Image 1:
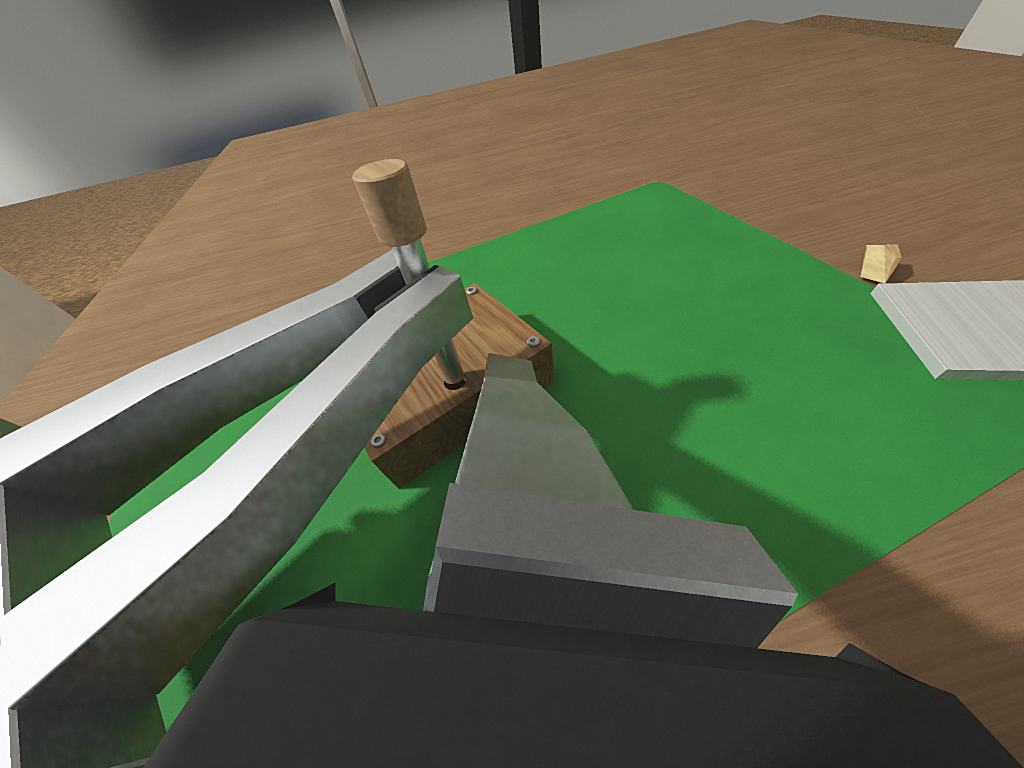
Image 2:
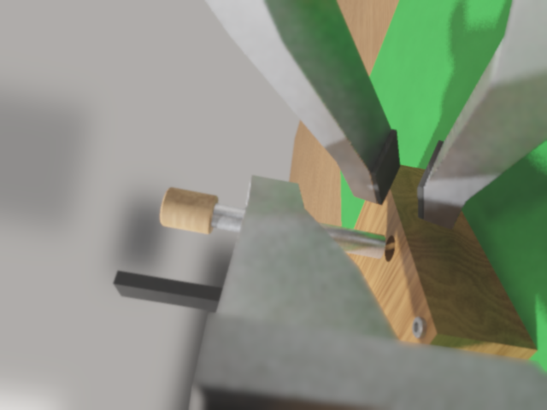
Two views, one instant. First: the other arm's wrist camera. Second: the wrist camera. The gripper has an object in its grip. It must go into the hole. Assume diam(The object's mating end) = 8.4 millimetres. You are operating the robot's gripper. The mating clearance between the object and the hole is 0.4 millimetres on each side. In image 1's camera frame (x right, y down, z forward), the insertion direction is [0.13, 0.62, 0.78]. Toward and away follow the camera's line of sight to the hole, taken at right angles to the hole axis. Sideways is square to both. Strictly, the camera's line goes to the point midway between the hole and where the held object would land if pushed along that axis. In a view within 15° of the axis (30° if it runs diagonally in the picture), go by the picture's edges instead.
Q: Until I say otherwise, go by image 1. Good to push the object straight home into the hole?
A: Yes. It's lined up and straight, so guide it straight in.
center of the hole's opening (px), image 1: (455,381)
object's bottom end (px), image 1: (453,375)
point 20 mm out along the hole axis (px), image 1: (440,346)
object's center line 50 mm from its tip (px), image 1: (413,262)
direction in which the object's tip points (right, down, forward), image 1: [0.11, 0.65, 0.75]
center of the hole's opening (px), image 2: (389,248)
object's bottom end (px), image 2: (381,246)
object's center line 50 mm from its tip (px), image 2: (238,219)
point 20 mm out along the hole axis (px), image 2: (333,238)
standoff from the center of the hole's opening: 3.0 mm
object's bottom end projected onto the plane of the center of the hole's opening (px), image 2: (389,248)
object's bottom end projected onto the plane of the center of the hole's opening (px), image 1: (455,380)
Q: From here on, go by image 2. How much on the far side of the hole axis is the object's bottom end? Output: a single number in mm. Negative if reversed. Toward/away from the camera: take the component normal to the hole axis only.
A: +0.3
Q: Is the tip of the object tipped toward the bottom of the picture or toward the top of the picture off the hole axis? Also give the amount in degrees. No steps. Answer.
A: down, 1°
